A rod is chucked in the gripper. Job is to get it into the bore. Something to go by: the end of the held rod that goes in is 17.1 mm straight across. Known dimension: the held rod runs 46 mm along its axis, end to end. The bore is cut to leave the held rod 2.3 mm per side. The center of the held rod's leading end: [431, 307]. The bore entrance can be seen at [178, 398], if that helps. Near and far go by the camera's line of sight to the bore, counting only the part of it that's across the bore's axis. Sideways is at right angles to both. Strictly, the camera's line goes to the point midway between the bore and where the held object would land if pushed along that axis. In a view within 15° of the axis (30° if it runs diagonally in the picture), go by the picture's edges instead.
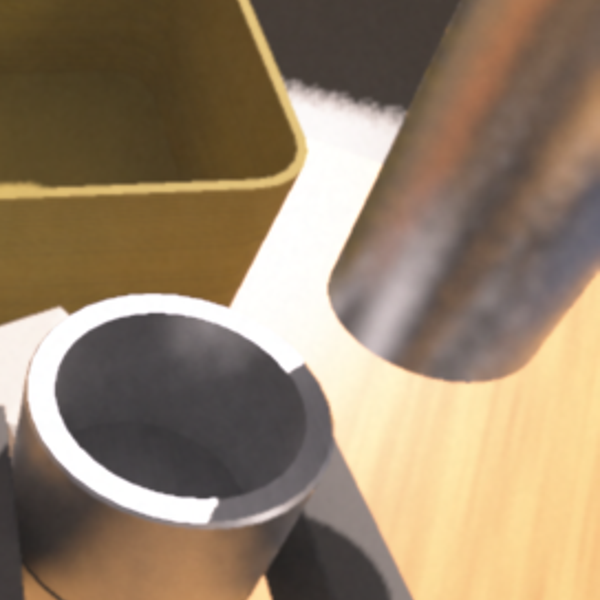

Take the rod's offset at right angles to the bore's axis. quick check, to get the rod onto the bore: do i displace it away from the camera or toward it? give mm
toward the camera, 13.9 mm
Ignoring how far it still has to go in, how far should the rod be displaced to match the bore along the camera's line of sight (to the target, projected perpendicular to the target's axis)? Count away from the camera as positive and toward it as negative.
-13.9 mm
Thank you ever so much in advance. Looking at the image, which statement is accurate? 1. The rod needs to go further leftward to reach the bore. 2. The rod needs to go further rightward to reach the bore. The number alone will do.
1
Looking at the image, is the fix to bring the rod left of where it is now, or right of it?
The fix is to bring it left.
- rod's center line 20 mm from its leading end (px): [564, 89]
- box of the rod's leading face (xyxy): [327, 241, 540, 382]
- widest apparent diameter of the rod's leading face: 221 px
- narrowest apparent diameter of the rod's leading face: 129 px
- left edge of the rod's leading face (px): [330, 270]
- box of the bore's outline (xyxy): [53, 311, 305, 499]
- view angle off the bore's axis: 44 degrees
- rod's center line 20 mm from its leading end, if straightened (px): [564, 89]
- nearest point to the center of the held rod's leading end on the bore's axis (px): [199, 339]
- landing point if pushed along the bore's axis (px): [395, 366]
